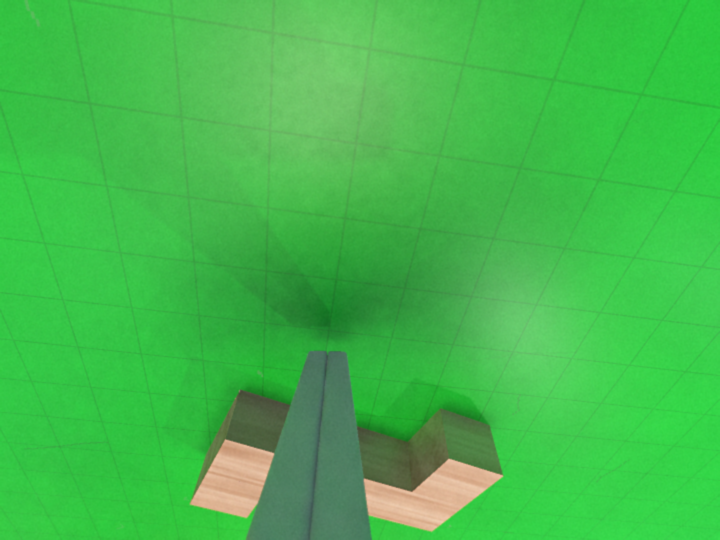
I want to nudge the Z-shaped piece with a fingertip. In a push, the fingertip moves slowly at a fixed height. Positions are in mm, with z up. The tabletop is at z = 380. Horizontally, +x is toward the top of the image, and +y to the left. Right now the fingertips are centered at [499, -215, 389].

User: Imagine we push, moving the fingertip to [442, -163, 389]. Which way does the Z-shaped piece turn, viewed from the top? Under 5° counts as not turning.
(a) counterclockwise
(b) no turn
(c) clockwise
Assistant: a

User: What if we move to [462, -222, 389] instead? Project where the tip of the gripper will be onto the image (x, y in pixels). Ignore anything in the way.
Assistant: [351, 425]

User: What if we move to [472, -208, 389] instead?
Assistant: [312, 409]

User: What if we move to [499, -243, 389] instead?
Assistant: [413, 358]

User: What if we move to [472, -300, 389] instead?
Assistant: [564, 411]
